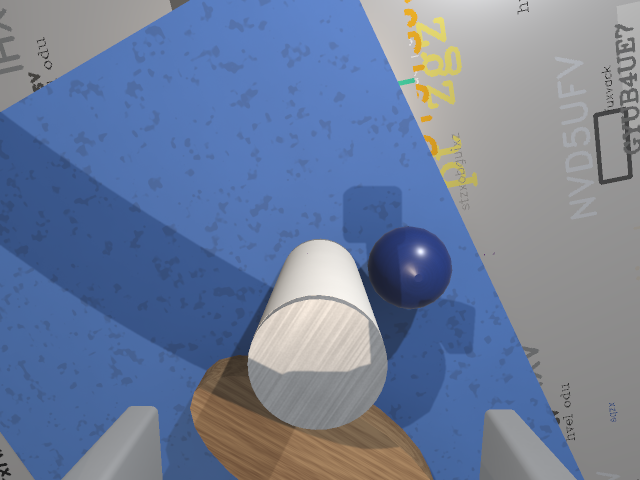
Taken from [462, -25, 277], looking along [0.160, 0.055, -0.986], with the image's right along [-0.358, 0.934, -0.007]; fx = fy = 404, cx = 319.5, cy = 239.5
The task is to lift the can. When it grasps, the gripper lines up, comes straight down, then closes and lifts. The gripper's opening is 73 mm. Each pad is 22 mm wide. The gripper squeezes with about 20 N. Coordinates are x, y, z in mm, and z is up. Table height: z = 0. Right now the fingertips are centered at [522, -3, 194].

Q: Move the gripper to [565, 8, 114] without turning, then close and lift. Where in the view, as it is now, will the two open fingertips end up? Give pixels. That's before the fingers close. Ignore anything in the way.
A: [225, 417] and [391, 419]

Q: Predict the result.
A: It slips out as the fingers close.
